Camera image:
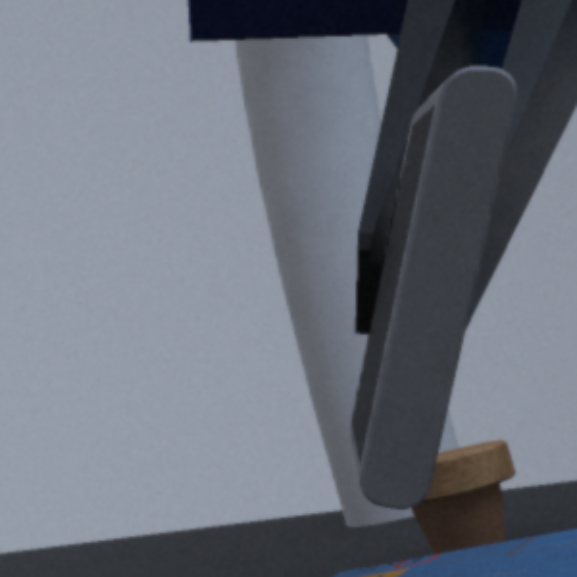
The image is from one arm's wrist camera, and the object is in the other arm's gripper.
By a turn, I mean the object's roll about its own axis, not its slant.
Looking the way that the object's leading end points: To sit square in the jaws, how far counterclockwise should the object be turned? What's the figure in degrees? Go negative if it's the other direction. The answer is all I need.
-4
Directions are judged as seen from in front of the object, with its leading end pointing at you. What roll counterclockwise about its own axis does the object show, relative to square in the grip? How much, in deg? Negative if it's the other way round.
-4
